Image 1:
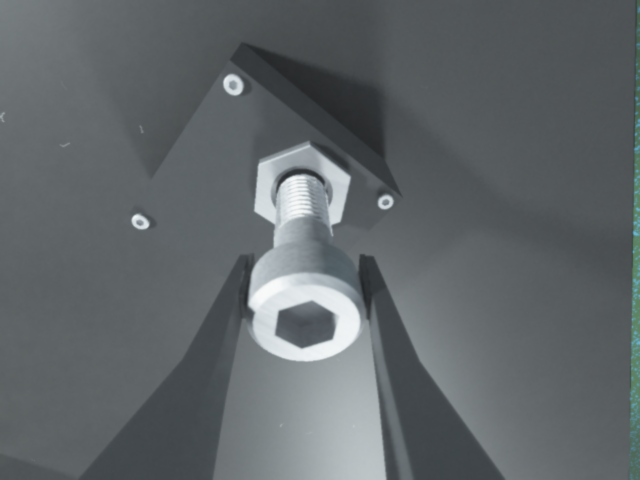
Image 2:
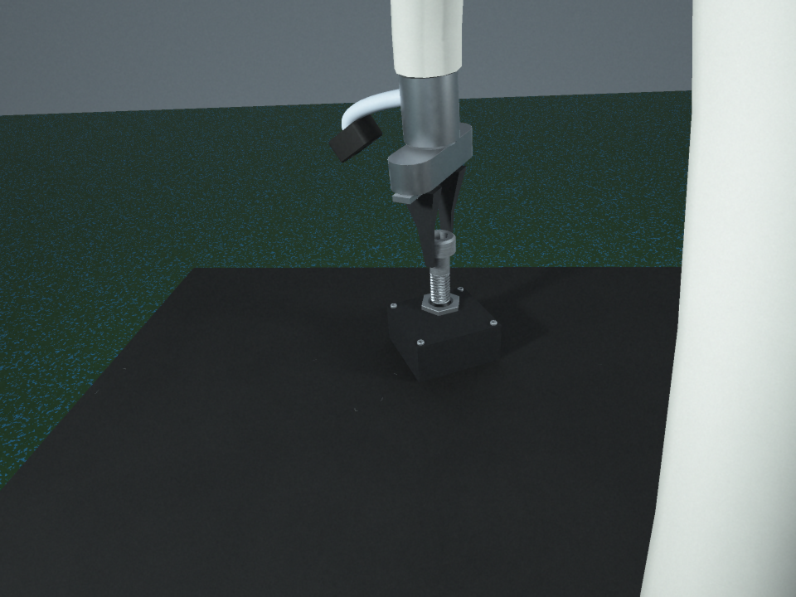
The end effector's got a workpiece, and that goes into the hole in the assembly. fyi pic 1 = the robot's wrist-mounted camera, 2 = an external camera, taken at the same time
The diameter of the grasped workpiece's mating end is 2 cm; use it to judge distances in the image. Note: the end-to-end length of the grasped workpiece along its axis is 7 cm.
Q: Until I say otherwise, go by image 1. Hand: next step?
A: It's lined up and straight, so slide it straight in.

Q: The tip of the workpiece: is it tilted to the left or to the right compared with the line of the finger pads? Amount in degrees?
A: 3 degrees left
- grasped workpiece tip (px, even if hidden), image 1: (302, 196)
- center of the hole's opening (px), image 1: (301, 194)
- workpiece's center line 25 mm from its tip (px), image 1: (303, 230)
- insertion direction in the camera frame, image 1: [-0.05, -0.56, 0.83]
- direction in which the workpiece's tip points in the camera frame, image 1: [-0.05, -0.56, 0.83]
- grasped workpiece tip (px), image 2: (440, 299)
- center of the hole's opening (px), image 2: (440, 300)
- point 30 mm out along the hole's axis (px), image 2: (440, 274)
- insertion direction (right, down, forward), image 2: [0.06, 0.86, 0.51]
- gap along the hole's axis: 1.4 mm
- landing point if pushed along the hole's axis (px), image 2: (440, 300)
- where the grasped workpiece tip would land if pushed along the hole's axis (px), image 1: (302, 194)
